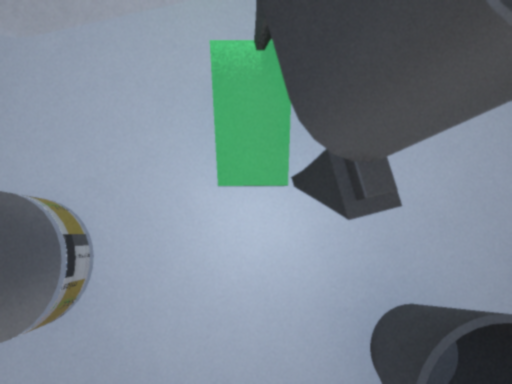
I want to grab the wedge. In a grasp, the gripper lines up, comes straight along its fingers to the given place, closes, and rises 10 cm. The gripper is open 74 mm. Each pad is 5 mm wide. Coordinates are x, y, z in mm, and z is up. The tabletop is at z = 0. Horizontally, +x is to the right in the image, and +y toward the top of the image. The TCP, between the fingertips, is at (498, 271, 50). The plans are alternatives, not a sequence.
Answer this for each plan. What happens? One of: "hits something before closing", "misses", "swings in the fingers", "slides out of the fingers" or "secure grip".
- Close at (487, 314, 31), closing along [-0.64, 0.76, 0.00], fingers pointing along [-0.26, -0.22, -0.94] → slides out of the fingers
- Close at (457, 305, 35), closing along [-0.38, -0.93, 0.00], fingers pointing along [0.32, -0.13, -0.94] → slides out of the fingers
